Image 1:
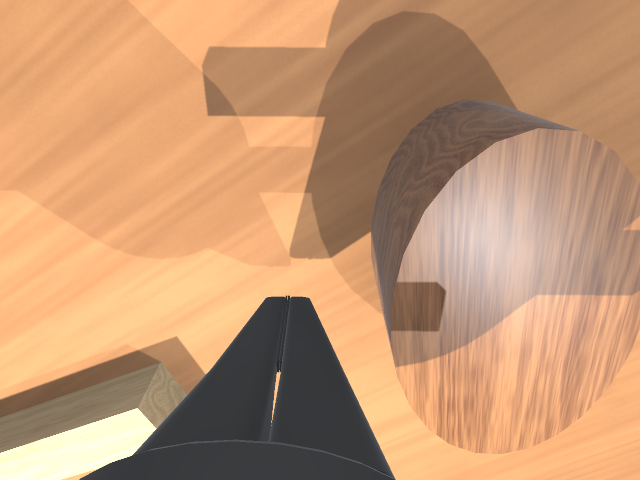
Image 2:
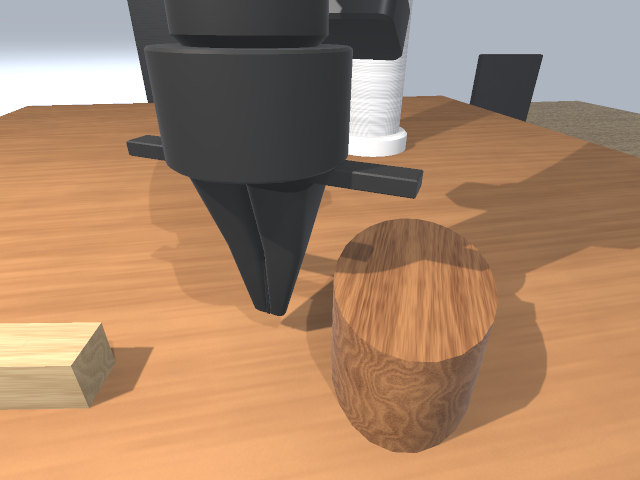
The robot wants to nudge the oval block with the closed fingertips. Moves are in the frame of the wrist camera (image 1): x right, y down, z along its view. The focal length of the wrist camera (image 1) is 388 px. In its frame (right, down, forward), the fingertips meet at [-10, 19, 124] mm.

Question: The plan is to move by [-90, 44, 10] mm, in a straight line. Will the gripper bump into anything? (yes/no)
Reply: no

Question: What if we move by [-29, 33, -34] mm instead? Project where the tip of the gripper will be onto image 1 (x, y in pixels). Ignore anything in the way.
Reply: [152, 465]
